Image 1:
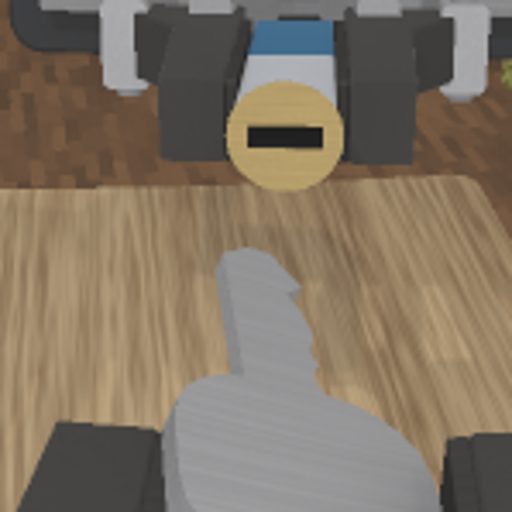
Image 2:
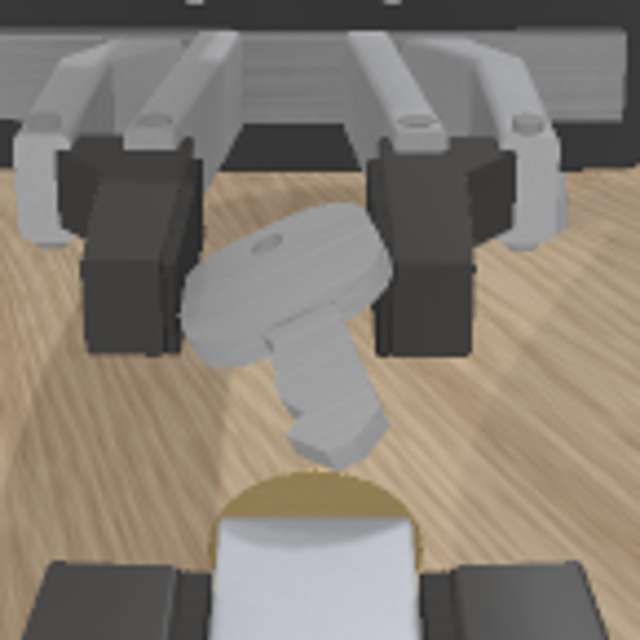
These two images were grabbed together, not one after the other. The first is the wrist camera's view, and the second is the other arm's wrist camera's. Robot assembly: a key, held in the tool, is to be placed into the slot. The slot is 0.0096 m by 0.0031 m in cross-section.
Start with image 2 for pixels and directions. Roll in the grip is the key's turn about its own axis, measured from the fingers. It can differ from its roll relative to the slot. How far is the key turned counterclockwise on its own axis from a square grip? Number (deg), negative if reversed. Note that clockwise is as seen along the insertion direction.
-24
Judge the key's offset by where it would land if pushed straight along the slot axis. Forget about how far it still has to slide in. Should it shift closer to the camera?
Yes
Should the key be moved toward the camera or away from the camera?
toward the camera
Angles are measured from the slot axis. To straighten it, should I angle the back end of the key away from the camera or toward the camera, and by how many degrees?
Toward the camera, 4 degrees
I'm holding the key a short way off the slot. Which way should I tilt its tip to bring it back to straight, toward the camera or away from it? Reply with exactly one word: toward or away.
away
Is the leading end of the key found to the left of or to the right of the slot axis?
Right
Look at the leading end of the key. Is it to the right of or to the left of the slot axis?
Right
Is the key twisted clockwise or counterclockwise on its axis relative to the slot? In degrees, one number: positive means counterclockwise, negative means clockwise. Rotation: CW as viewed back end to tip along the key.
-23
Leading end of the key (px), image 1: (254, 258)
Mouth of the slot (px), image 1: (284, 137)
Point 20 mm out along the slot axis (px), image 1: (278, 202)
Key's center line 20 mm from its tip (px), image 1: (278, 369)
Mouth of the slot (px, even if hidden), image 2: (315, 554)
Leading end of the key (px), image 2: (346, 455)
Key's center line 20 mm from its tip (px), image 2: (306, 349)
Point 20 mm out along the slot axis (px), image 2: (315, 395)
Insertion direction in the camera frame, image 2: [0.00, 0.28, -0.96]
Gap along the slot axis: 20.6 mm
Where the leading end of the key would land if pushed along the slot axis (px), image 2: (351, 621)
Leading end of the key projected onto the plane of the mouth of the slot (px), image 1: (264, 185)
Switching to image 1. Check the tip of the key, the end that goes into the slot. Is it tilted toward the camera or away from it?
Toward the camera
